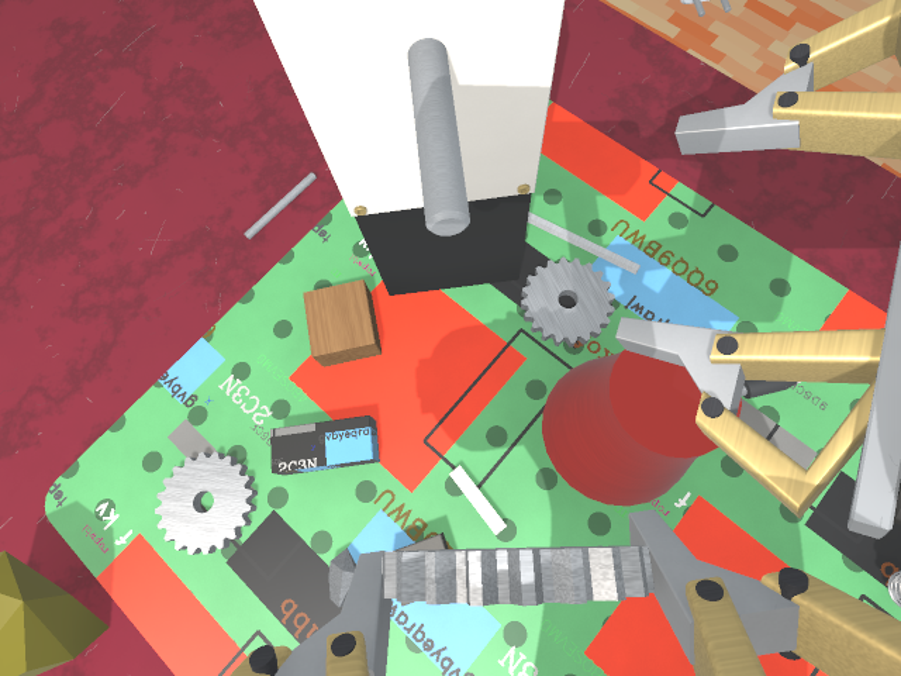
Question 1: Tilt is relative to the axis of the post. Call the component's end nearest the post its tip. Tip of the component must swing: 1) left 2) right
1

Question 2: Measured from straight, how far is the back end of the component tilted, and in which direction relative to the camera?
3°, toward the camera

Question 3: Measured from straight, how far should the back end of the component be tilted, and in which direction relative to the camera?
3°, away from the camera

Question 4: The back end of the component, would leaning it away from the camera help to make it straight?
Yes

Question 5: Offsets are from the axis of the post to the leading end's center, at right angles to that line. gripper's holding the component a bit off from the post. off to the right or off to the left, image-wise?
to the right
